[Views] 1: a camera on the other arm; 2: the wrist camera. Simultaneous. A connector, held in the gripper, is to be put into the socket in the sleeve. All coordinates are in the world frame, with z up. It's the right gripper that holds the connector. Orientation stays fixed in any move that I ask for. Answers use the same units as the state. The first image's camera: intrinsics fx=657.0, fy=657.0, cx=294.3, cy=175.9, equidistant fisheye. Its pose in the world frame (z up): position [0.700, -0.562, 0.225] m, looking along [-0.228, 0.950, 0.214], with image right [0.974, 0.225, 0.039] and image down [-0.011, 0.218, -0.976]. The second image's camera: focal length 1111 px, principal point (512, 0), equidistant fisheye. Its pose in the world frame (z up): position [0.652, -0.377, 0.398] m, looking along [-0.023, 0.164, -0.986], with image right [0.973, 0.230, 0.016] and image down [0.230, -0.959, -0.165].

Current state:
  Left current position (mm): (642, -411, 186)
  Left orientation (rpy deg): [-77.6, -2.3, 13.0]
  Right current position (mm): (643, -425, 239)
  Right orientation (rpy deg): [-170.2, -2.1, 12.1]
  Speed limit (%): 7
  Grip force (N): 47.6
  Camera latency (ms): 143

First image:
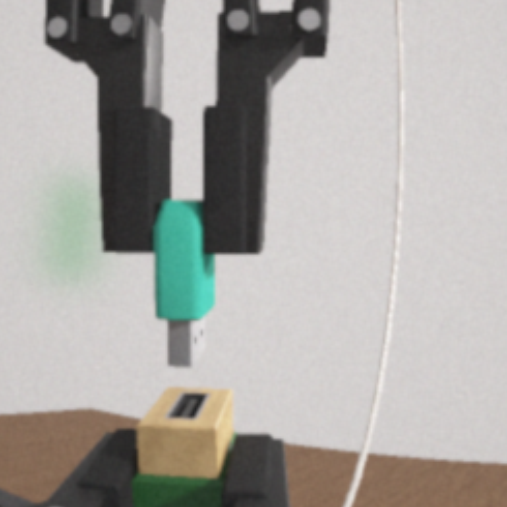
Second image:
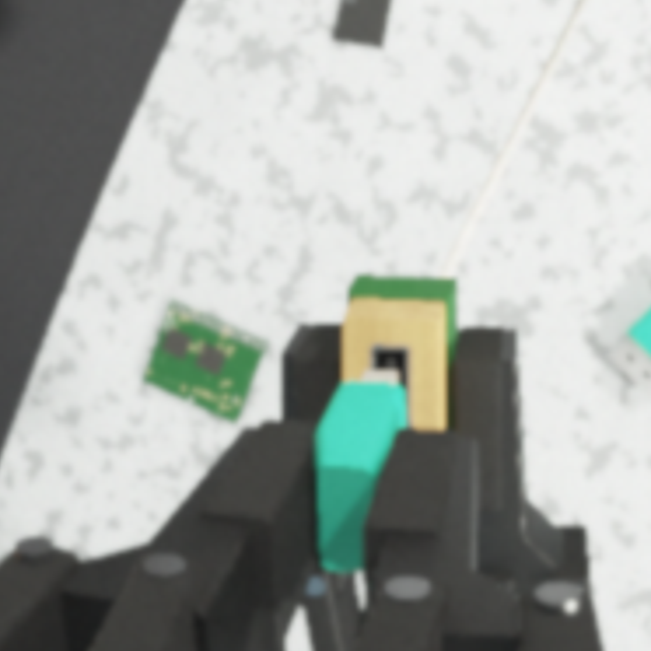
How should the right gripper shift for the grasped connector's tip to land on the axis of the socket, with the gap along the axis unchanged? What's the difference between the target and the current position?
(0, 0, 0)
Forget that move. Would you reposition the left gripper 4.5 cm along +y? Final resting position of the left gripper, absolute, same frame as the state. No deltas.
(642, -366, 186)
